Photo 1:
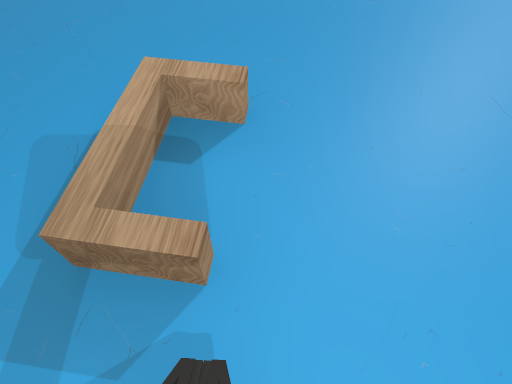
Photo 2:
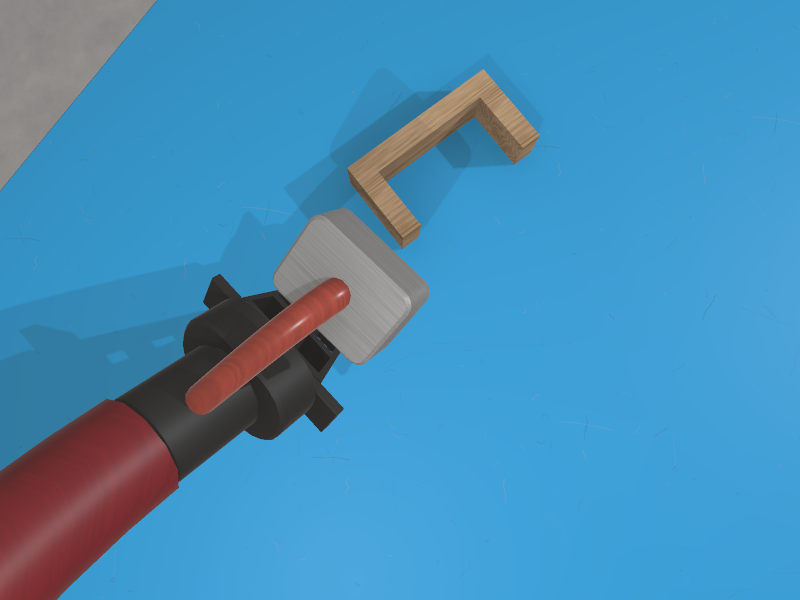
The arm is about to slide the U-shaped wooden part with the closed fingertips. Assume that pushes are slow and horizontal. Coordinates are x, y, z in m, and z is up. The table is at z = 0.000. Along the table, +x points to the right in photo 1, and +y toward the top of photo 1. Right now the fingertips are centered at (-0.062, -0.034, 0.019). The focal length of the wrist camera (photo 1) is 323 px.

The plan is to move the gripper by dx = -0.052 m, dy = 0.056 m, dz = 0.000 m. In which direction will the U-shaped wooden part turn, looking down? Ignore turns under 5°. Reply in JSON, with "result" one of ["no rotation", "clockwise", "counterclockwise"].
{"result": "clockwise"}
